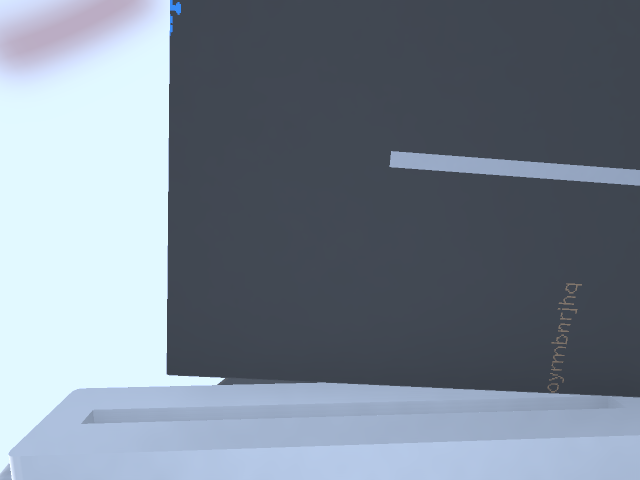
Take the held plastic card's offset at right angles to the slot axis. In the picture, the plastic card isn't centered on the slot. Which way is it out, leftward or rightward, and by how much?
Rightward, 6.2 mm

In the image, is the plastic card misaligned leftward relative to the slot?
No

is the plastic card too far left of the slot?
no

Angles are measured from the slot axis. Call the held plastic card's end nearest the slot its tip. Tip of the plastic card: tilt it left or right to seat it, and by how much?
Right by 3°

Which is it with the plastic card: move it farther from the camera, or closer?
Move it closer to the camera, 2.9 mm.

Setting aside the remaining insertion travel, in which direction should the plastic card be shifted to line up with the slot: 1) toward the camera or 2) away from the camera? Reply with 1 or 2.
1
